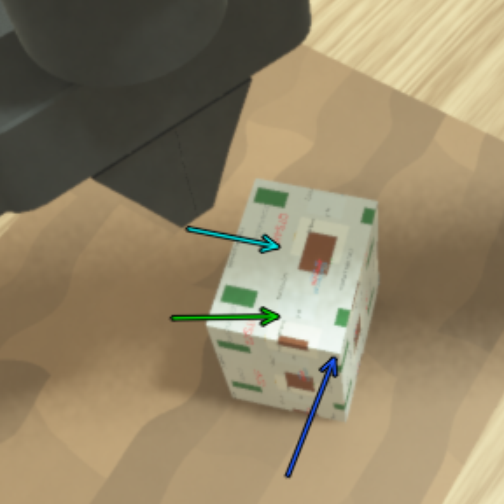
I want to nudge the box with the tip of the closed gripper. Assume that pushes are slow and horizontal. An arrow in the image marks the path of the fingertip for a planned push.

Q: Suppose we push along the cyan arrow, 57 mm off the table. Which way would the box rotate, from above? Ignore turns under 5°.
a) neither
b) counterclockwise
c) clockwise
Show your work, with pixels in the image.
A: The push goes from (188, 228) to (276, 246).
In the image, it goes mostly right.
The center of mass is at (302, 303). Projected to the push's height, it's at (301, 297).
The push's line passes above the center of mass.
Pushing right, above the center of mass, turns it clockwise.
Answer: c
